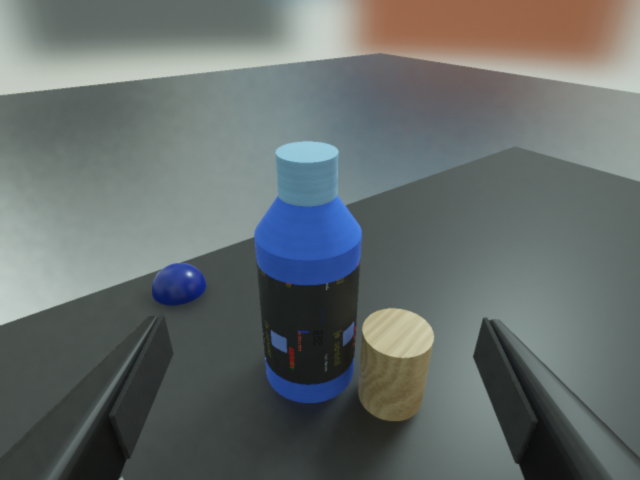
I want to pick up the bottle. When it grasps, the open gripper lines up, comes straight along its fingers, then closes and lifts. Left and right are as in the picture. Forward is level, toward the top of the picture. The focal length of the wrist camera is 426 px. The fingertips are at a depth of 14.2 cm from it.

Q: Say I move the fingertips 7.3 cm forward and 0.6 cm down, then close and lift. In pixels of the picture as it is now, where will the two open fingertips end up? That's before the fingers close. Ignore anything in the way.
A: (216, 239) and (426, 240)

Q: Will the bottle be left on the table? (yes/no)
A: no
